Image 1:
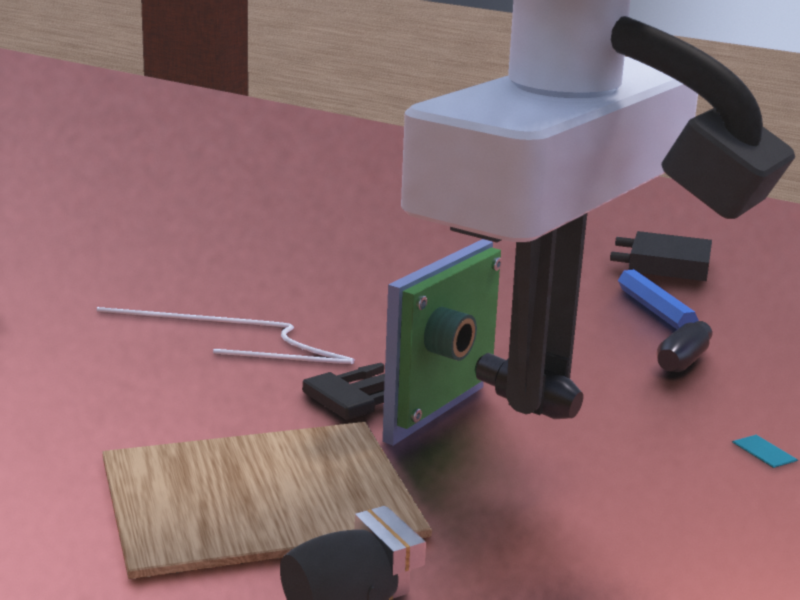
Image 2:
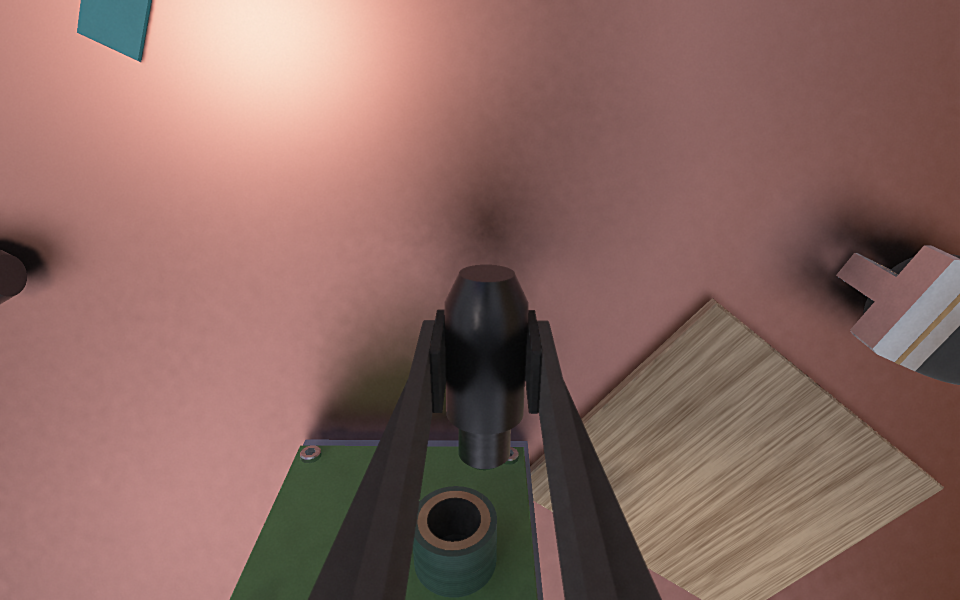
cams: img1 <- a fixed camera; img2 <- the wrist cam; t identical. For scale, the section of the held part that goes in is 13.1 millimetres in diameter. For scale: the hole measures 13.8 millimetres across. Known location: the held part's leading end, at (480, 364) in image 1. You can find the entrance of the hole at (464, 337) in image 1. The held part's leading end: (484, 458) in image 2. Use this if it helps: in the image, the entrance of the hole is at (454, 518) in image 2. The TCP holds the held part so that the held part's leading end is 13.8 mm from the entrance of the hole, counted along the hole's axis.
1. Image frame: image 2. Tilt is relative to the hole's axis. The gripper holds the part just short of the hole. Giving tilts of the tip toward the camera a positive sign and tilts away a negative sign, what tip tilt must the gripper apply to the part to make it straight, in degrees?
-5°
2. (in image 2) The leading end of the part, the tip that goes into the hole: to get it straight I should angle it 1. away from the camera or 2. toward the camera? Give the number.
1
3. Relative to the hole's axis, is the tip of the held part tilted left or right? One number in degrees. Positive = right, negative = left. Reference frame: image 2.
-1
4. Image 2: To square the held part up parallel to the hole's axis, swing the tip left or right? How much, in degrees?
right, 1°
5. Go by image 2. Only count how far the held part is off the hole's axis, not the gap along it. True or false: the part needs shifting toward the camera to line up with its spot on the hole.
True
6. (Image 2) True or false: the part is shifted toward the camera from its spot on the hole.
False
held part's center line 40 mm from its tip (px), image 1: (556, 397)
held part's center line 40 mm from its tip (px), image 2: (486, 313)
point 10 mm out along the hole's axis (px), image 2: (453, 489)
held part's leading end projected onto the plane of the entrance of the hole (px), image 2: (484, 498)
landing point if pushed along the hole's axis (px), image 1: (454, 356)
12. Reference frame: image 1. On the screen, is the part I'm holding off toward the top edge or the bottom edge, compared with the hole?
bottom
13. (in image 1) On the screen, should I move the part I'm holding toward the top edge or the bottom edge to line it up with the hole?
top
